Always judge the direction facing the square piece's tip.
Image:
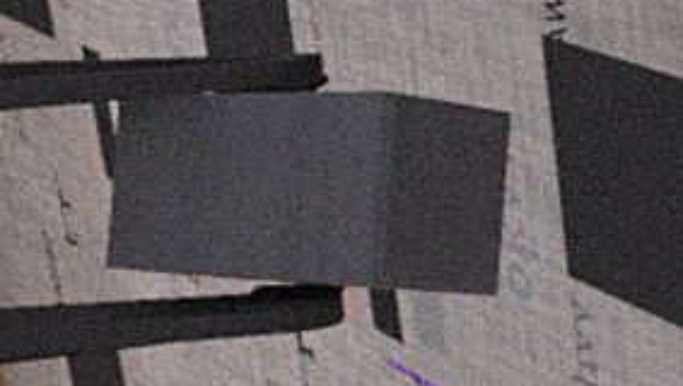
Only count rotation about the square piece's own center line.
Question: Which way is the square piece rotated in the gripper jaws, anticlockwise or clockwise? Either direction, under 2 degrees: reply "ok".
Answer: Clockwise
